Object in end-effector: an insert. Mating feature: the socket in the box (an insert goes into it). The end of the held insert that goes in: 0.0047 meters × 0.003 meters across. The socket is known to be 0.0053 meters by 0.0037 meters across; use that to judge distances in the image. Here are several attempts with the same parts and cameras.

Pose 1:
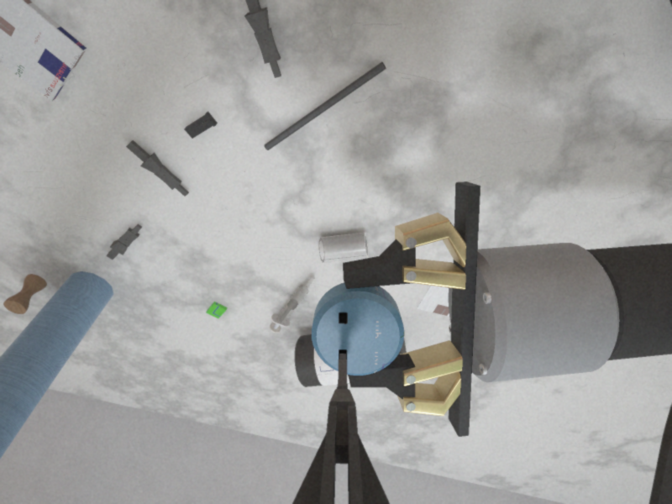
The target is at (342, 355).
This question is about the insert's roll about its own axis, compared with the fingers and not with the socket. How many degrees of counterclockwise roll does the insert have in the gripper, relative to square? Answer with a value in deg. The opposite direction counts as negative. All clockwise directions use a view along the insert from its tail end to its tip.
0
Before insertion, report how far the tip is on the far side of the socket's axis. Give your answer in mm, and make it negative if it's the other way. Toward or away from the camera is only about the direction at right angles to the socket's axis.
0
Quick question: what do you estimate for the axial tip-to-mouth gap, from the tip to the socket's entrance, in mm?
3 mm

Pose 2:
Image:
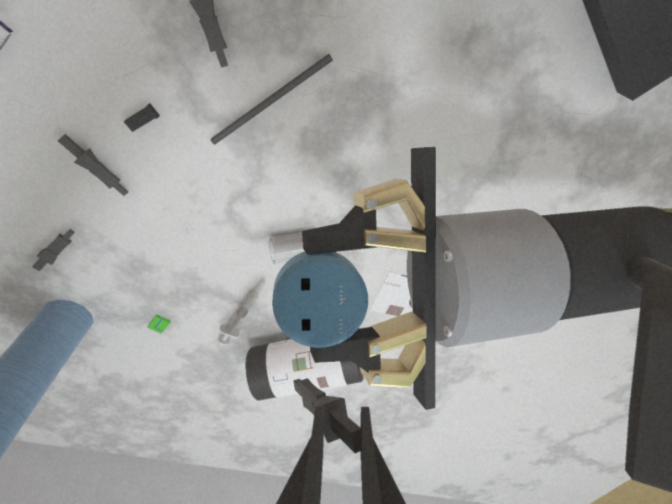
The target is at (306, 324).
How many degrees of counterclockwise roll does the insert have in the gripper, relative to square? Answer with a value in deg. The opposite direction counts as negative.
10
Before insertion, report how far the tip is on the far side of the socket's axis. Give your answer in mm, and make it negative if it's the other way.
26
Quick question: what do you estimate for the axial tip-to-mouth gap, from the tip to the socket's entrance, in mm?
1 mm

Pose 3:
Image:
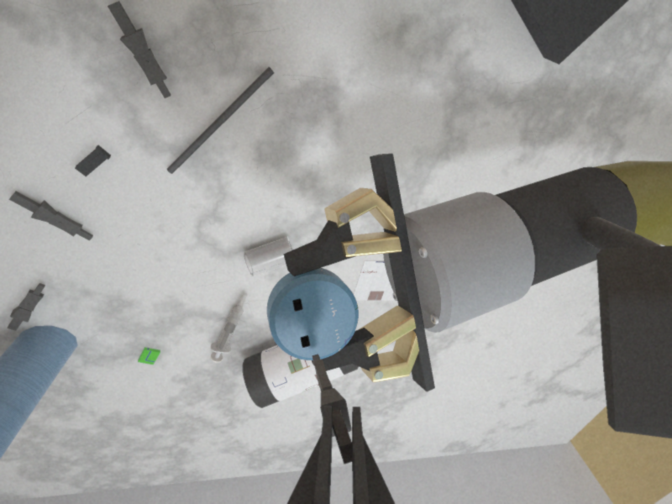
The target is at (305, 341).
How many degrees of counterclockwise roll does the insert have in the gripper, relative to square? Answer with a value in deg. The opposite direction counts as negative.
10
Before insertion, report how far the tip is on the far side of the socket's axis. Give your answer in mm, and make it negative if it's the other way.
6
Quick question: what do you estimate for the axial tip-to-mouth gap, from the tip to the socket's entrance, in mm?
8 mm

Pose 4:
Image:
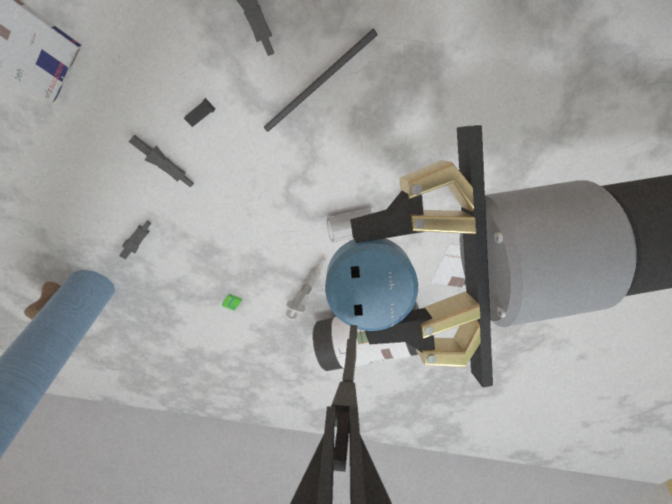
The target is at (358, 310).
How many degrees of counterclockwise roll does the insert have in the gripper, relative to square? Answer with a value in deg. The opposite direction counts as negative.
1
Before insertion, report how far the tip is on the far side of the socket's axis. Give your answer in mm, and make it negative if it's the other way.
3
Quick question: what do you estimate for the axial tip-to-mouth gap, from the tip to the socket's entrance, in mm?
11 mm

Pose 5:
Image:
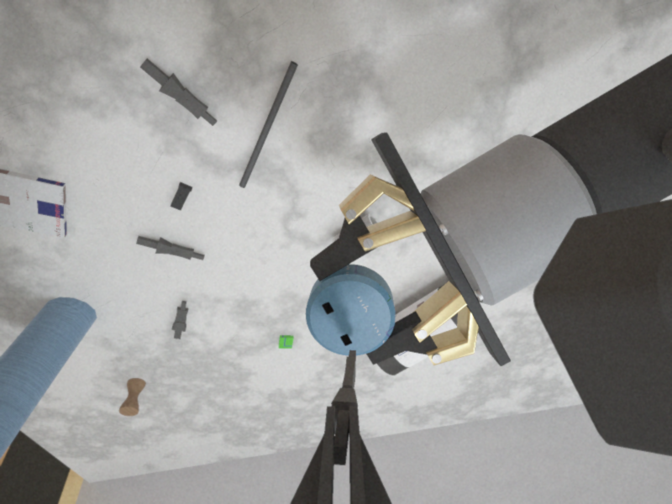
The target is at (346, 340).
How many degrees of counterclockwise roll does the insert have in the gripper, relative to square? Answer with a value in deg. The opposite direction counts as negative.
0
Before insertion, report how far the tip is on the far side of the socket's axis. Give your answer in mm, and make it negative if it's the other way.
1
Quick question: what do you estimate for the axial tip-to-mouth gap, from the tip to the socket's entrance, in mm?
11 mm

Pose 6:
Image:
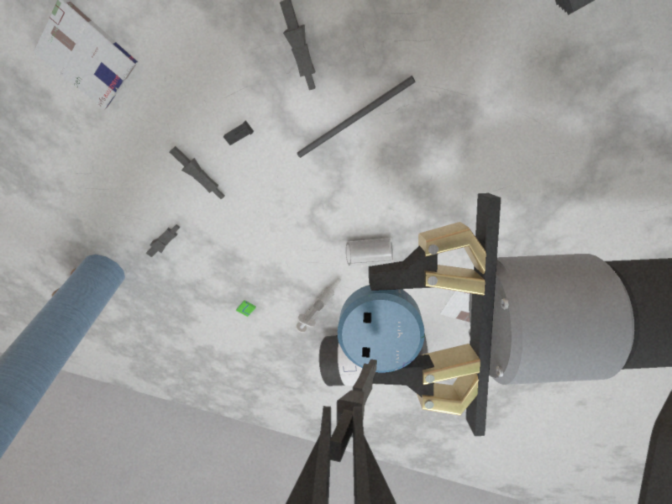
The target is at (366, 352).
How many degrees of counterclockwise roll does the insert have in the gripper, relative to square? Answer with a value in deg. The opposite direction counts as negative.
0
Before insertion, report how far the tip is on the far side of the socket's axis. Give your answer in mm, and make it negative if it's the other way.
-4
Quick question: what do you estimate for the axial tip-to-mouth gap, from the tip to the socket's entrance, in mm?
17 mm
